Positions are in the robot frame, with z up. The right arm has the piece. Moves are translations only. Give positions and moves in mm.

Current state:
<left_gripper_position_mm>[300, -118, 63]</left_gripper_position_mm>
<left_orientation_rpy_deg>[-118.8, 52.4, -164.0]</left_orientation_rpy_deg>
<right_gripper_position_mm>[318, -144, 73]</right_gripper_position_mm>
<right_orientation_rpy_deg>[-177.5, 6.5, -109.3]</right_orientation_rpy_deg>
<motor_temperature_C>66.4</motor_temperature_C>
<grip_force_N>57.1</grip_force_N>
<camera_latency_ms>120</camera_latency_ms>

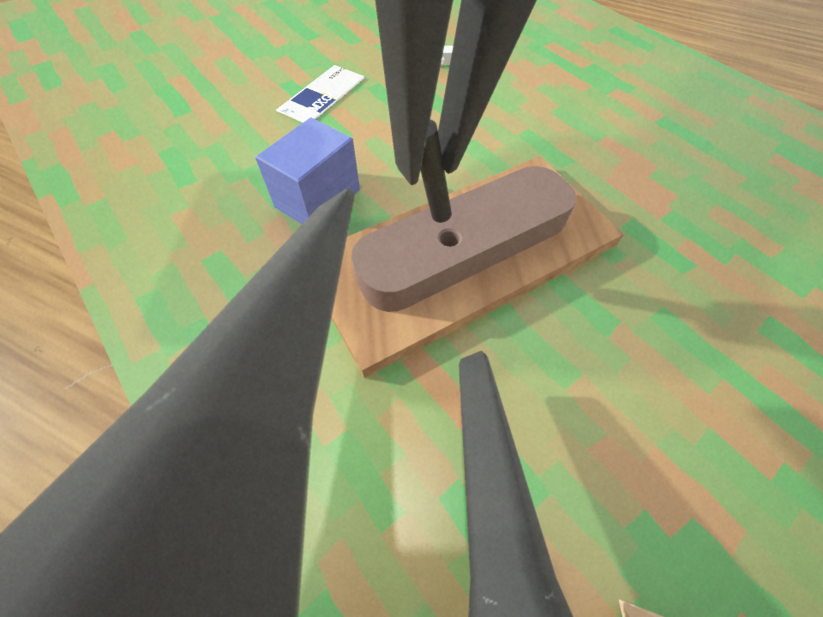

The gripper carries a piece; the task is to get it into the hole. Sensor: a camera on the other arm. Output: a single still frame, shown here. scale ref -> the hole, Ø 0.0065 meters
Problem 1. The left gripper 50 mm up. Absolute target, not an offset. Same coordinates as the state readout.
[300, -118, 113]
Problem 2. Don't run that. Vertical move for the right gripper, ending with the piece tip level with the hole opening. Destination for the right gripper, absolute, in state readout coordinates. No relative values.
[318, -144, 62]
